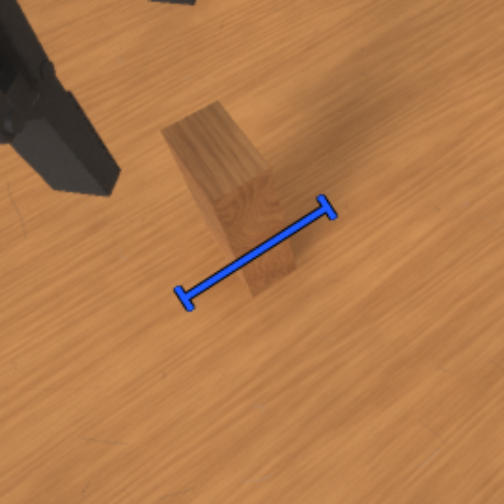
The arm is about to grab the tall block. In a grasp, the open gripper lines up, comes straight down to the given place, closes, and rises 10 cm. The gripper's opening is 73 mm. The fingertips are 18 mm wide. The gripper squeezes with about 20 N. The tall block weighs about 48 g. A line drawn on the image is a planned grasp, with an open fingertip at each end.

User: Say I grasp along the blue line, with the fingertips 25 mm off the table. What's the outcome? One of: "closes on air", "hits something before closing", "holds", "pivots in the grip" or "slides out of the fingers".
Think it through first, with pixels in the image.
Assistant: Open fingertips: [184, 298] and [327, 207]
Way in: clear.
The fingers overlap it by 61 mm from their tips.
Width at the pads: 23 mm
Once gripped, the pads press on it head-on.
Weight: about 48 g
Center of mass: [237, 208], 15 mm horizontally from the middle of where it's gripped
The pads can hold that.
Answer: holds
